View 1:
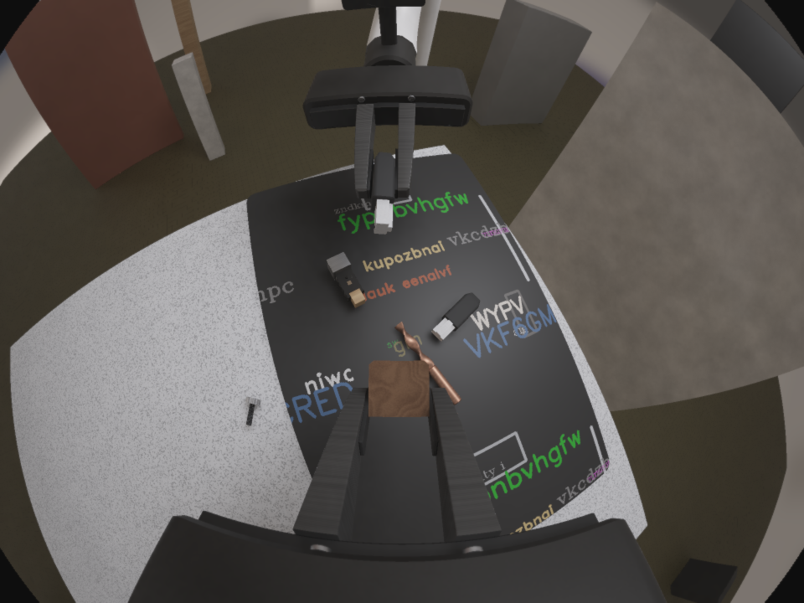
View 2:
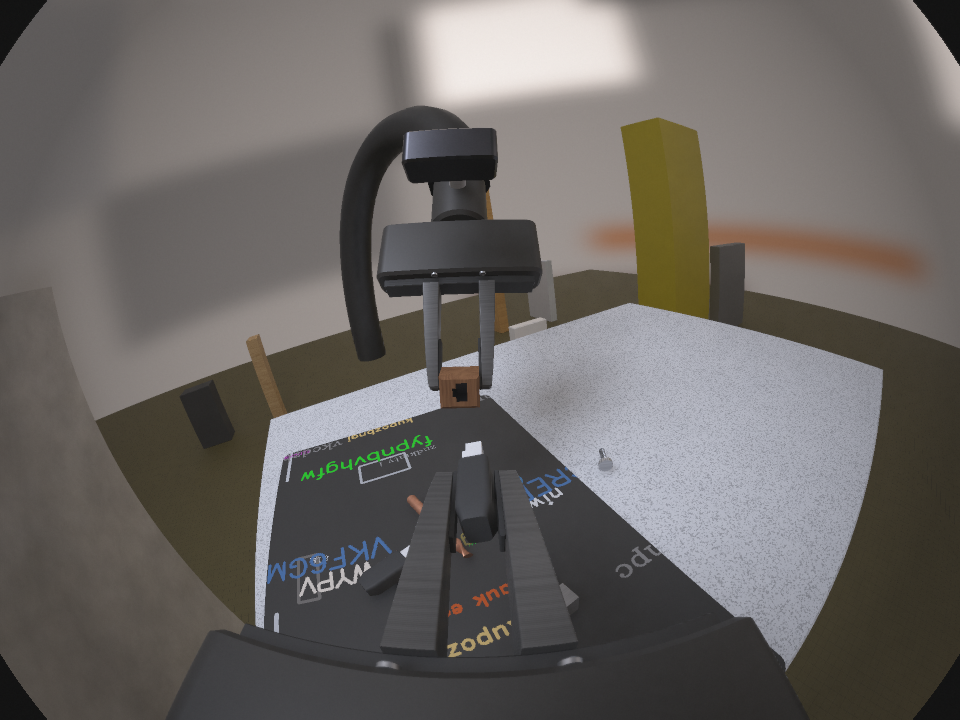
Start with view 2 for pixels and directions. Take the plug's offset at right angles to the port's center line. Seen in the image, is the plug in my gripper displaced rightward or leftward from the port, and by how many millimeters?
Rightward, 8.4 mm
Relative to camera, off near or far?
Far
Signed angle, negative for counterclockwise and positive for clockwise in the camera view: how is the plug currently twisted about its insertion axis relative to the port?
-10.2°
